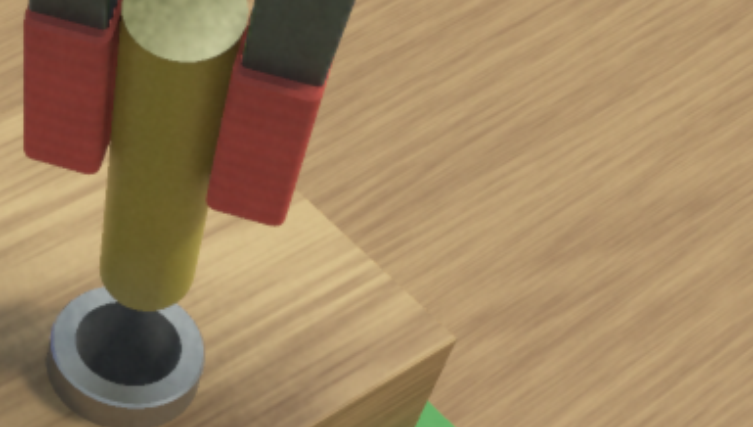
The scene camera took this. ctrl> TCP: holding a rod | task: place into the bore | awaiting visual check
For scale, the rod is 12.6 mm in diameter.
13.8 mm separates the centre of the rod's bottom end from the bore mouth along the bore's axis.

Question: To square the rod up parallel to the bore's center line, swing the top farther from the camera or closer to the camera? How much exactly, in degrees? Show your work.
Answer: If it were straight, the rod would be seen about 42° from end-on
It's seen about 27° from end-on
Its top leans 42 - 27 = 15° closer to the camera, so its tip points farther from the camera
=> Farther, 15°
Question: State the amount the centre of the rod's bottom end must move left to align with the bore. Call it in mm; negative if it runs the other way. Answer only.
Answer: 0.2
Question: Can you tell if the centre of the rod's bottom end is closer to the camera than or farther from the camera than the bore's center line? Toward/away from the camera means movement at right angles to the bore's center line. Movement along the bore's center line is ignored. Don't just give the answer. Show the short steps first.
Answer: Tip at [147, 268], bore at [128, 343]
Gap along the axis ≈ 13.8 mm
Pushed straight in, it lands at [132, 333]
Its miss has a component of 10.3 px farther from the camera
Scale that way ≈ 5.57 px/mm
Offset = 10.3 / 5.57 = 1.8 mm
=> Farther
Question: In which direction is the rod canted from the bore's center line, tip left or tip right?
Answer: Right
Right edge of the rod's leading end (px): [194, 277]
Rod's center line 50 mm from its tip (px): [178, 50]
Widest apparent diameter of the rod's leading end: 96 px
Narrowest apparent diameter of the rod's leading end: 84 px
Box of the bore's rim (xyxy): [75, 301, 181, 386]
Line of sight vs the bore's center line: 39°
